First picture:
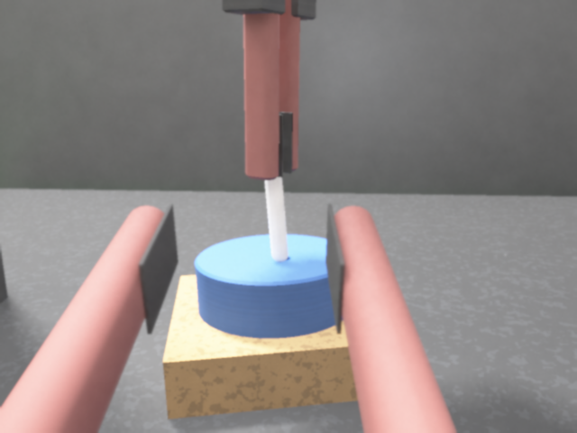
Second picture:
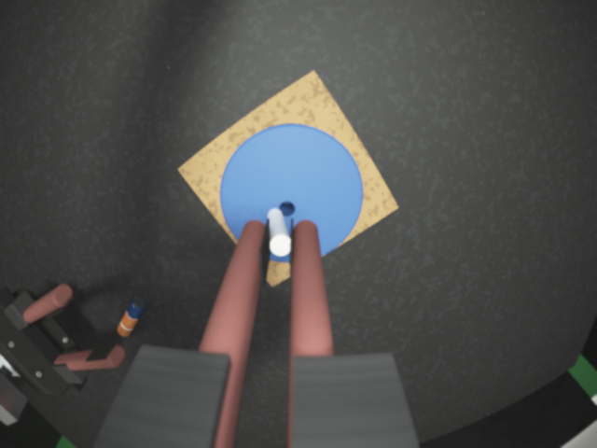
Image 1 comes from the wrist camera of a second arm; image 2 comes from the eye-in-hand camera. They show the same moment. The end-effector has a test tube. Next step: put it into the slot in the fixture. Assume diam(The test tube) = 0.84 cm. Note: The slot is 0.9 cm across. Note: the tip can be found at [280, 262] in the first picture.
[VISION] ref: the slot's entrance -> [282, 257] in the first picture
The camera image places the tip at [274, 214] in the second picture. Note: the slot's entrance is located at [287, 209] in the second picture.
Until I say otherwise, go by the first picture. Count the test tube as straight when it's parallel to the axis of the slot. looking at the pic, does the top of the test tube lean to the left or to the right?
left

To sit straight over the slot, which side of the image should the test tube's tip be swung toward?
Left

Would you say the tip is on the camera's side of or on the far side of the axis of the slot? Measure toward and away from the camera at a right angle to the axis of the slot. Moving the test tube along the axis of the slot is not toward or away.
Camera's side

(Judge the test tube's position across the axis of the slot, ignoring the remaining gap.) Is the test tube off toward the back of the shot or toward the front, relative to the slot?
Toward the front

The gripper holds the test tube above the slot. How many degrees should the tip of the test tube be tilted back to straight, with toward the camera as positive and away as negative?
-7°

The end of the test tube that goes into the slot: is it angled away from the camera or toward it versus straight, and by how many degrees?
Toward the camera, 7°
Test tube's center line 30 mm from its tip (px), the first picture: [275, 202]
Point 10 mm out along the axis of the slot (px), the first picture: [281, 239]
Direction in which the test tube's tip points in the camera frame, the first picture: [0.09, 0.99, 0.11]
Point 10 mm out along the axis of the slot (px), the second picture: [287, 215]
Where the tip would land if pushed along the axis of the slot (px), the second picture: [274, 214]
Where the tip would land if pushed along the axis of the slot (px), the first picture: [280, 262]

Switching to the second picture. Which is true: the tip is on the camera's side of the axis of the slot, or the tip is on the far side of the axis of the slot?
Far side
